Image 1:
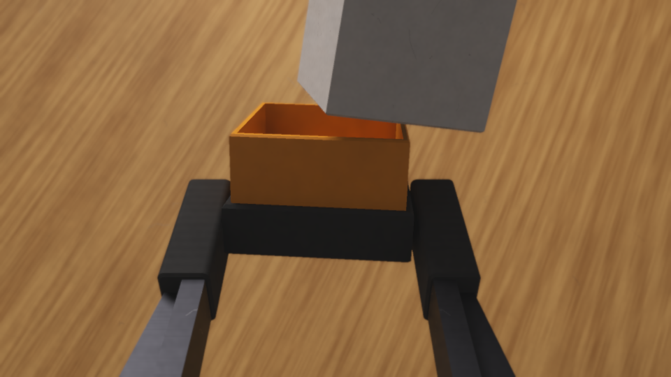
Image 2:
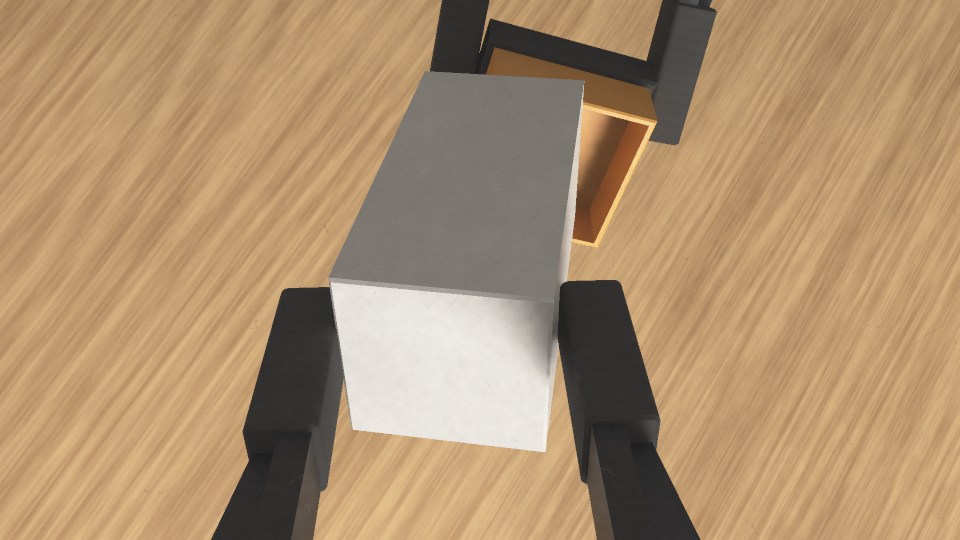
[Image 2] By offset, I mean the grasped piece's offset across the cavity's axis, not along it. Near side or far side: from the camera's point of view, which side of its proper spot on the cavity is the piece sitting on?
Near side
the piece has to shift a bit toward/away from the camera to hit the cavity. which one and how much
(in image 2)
away, 9.4 mm
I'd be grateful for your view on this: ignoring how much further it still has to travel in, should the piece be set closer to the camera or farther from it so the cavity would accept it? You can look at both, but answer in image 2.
farther
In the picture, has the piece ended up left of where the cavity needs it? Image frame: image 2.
Yes
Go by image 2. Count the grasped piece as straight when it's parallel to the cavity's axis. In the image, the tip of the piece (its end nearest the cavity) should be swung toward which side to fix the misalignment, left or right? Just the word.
left
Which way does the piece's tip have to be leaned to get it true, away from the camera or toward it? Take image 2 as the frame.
Toward
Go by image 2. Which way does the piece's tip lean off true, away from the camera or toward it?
Away
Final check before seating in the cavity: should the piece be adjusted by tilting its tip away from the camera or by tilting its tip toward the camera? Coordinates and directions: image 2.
It should be adjusted by tilting its tip 2° toward the camera.
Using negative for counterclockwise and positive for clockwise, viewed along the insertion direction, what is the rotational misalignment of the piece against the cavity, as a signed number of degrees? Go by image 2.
-16°
